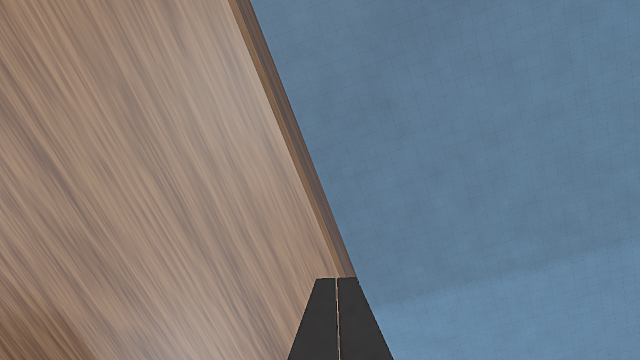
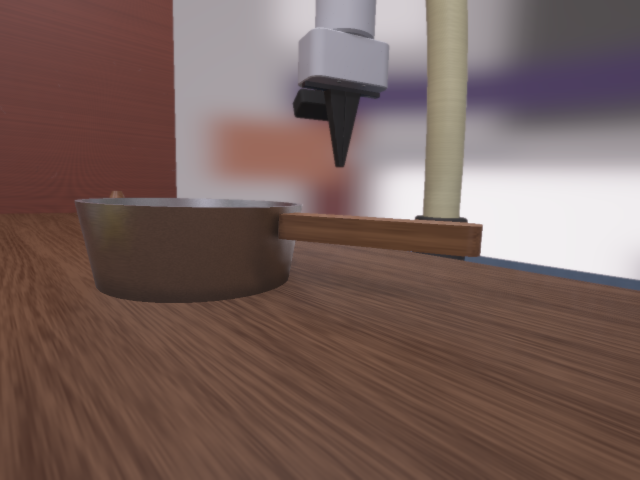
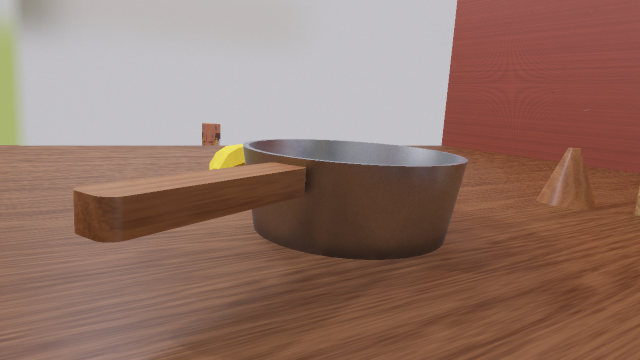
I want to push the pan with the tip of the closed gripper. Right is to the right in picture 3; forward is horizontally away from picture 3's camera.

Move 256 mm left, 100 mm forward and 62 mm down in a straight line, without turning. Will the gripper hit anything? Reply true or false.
true
